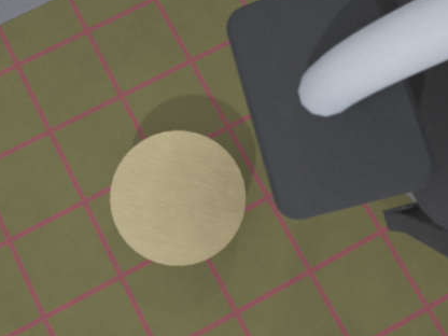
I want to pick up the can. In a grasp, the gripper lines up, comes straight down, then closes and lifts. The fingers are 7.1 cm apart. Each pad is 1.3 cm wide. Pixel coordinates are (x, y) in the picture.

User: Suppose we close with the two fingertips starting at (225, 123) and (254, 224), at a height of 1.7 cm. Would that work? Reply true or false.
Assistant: false
